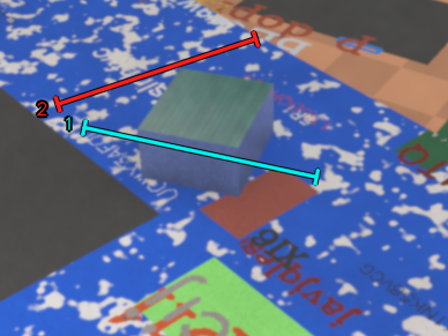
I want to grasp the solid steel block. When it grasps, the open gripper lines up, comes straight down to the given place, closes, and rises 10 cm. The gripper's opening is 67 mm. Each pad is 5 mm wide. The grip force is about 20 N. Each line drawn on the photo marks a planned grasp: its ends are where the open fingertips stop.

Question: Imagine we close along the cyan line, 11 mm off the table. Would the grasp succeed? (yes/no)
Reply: yes
